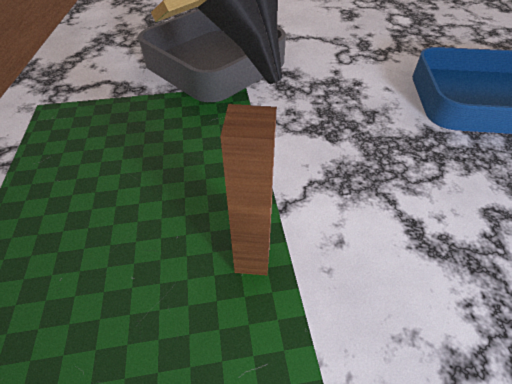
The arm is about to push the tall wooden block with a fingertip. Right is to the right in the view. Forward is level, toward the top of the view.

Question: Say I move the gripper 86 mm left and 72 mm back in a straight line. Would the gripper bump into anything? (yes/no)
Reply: no
